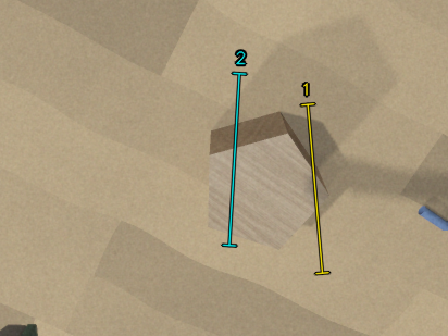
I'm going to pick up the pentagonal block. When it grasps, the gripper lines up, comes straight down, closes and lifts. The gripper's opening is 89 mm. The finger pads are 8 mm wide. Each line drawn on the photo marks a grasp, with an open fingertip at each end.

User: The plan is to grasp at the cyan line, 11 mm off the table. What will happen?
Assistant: It's held firmly, and lifts cleanly.
